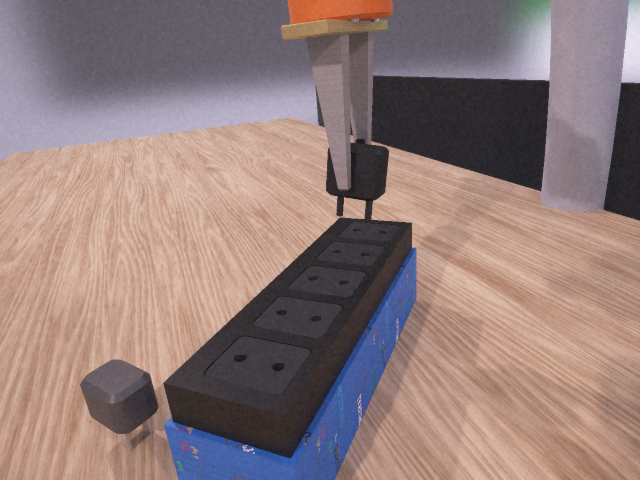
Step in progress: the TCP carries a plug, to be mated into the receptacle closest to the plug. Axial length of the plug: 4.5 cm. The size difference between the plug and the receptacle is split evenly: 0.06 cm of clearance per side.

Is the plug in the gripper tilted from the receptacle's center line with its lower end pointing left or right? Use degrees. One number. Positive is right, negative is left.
-7
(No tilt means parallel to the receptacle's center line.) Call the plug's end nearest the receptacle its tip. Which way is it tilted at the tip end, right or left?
left
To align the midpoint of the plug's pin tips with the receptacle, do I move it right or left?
Left
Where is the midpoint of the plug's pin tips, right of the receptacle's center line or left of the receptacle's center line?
Right
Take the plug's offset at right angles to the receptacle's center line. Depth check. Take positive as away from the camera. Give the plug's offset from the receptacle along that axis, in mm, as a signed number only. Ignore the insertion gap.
+6
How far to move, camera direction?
6 mm toward the camera.
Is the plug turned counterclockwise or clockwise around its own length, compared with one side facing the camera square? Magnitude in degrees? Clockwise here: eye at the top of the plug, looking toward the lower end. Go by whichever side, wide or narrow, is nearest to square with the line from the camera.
19° clockwise
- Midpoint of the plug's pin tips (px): (353, 218)
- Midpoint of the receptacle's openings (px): (351, 252)
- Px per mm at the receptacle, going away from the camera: 0.6
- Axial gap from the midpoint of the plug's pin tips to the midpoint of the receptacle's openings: 21 mm
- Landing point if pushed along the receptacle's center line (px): (355, 248)
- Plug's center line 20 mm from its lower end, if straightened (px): (351, 187)
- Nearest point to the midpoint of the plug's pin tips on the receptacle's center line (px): (349, 221)
